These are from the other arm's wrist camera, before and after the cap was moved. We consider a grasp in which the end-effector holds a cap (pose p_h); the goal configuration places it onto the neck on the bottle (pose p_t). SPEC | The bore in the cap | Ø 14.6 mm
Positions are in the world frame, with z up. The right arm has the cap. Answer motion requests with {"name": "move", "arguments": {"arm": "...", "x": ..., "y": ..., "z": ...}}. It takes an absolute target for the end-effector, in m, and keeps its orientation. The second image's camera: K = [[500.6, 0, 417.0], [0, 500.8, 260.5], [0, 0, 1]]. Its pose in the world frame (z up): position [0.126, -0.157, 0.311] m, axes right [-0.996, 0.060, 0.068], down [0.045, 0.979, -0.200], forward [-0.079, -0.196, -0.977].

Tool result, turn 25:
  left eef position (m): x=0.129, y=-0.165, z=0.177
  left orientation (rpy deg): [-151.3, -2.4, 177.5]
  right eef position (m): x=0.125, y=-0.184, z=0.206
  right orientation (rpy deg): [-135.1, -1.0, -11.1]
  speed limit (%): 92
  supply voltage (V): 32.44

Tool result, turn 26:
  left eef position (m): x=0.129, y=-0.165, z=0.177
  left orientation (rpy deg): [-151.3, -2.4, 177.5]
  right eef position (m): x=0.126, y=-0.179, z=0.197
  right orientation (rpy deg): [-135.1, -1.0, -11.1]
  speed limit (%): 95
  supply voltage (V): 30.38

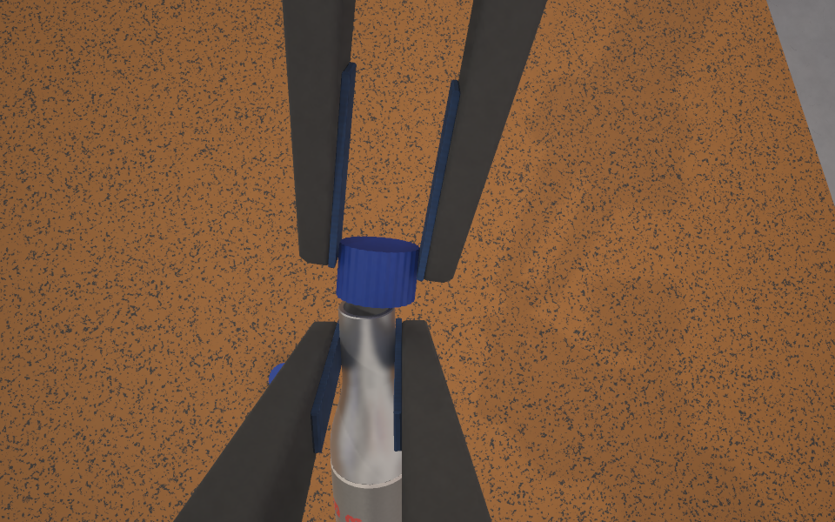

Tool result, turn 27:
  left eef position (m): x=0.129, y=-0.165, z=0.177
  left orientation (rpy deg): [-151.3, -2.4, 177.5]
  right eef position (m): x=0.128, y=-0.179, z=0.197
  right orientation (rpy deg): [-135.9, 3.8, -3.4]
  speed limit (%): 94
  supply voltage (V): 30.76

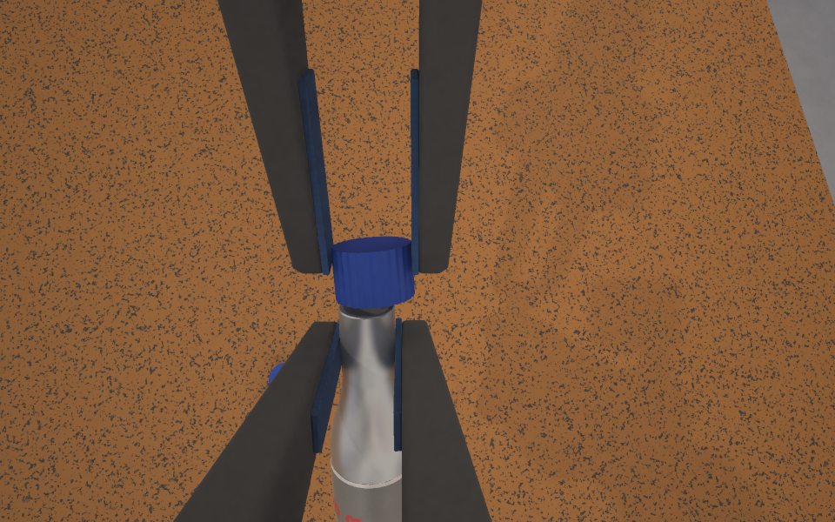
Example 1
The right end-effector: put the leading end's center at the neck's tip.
{"name": "move", "arguments": {"arm": "right", "x": 0.130, "y": -0.177, "z": 0.195}}
